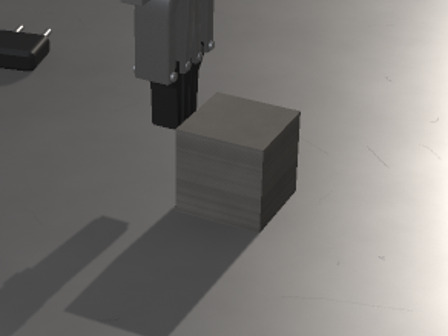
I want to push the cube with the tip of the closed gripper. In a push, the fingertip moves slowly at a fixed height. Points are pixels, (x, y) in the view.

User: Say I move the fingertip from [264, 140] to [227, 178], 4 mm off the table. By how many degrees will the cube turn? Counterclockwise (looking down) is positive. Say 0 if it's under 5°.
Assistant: 15
